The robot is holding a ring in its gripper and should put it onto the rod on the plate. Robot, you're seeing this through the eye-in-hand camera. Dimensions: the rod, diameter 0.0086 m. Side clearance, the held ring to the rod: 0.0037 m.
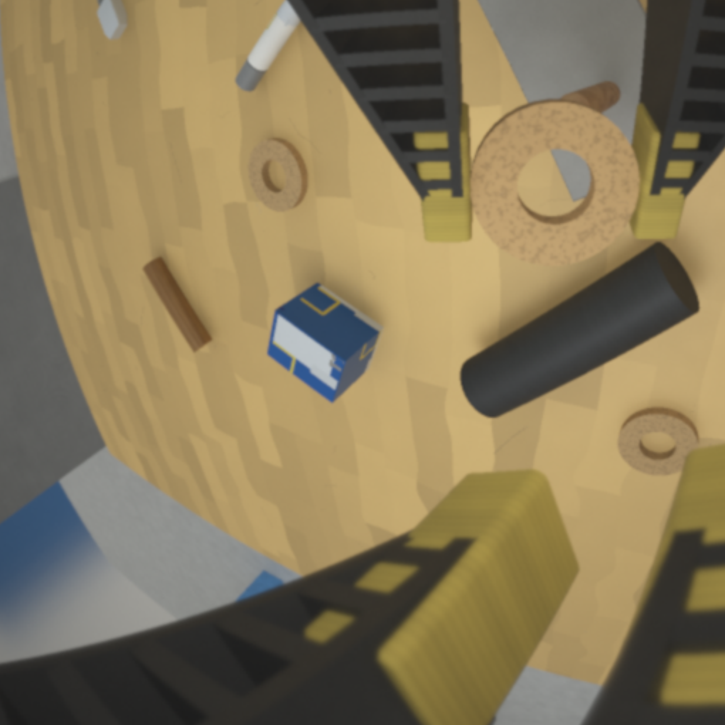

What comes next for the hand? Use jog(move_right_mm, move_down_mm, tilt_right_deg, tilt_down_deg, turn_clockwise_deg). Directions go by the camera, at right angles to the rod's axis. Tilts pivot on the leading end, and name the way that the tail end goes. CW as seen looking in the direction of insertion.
jog(-0.6, -12.8, -22, -1, 0)
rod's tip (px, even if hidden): (571, 111)
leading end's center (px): (553, 180)
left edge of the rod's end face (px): (561, 110)
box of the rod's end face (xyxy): [561, 101, 580, 121]
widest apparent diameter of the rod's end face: 20 px
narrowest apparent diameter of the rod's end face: 19 px
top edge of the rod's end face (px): (571, 101)
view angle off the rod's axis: 15°
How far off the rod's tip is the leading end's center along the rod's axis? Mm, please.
Hard to tell from nearly end-on: probably 13 to 27 mm. A look from the side would help.
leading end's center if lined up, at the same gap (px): (552, 120)
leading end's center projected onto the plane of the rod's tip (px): (571, 164)
